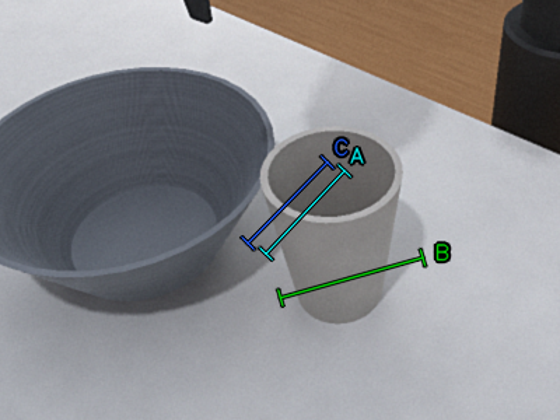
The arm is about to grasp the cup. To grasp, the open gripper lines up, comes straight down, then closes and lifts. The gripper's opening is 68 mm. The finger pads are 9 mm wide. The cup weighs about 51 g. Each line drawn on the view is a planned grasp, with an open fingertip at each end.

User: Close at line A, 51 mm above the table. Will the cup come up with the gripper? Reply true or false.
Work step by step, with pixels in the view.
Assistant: Open fingertips: [266, 253] and [344, 170]
Way in: clear.
The fingers overlap it by 35 mm from their tips.
Width at the pads: 58 mm
Once gripped, the pads press on it about 20° from head-on.
Weight: about 51 g
Center of mass: [336, 236], 17 mm horizontally from the middle of where it's gripped
The pads can hold that.
Answer: true
